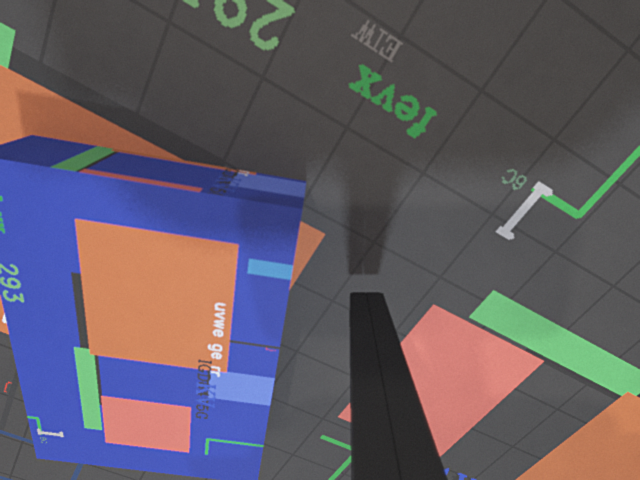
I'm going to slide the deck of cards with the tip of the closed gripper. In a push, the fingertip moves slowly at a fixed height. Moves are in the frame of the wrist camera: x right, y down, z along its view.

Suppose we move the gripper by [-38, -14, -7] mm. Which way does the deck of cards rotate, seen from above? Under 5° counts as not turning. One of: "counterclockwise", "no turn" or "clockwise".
counterclockwise
